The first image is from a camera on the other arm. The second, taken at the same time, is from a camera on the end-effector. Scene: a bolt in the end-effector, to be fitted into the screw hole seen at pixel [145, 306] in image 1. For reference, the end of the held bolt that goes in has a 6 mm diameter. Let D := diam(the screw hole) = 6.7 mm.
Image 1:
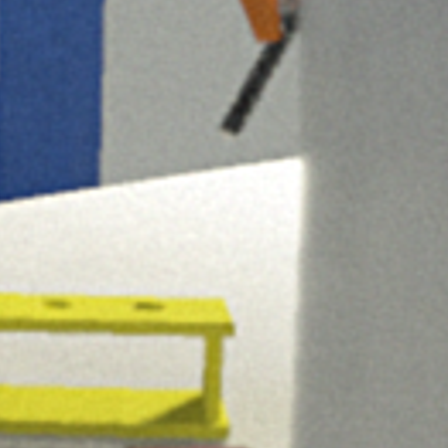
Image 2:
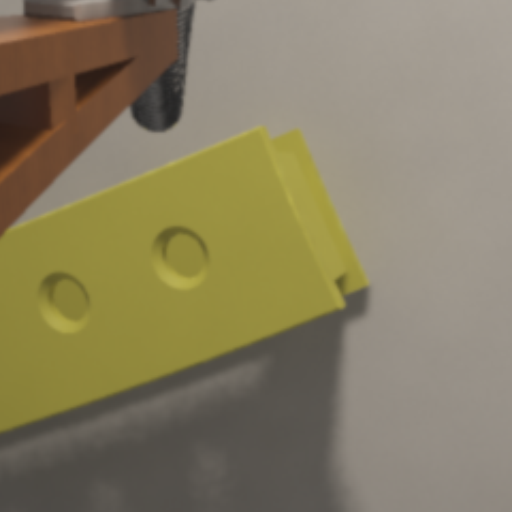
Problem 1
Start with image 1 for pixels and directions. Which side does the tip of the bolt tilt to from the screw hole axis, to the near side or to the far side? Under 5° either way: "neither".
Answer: near side
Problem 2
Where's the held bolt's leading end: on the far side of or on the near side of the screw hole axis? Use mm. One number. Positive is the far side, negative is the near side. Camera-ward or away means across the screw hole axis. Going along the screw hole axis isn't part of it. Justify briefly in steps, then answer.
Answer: Image 1: tip at [227, 135], screw hole at [145, 306]
Image 2: tip at [155, 108], screw hole at [180, 257]
Let g be the gap along the axis, d the offset away from image 1's camera, and s the offset to the right in image 1
s ≈ 18.0 mm
In image 1 it looks 42.2 mm out along the axis: 0.98 g + 0.21 d - 0.01 s = 42.2
In image 2 it looks -15.5 mm across the axis (down is positive): -1.0 d - 0.01 s = -15.5
Solving: g = 40.0 mm, d = 15.3 mm
Answer: 15.3
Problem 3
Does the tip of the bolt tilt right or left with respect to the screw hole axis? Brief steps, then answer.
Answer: Tip at [227, 135]
30 mm back along its center line: [283, 34]
If it were straight, that would be at [230, 13]
The difference has a component of 55.1 px right
At about 4.08 px/mm, that's 55.1 / 4.08 = 13.5 mm
Its rear end leans asin(13.5 / 30) = 27° that way, so its tip points left
Answer: left
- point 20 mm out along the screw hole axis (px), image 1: [148, 222]
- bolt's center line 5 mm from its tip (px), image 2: [156, 87]
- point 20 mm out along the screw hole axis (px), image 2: [130, 273]
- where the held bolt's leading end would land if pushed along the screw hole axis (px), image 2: [251, 119]
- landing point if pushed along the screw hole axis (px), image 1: [220, 296]
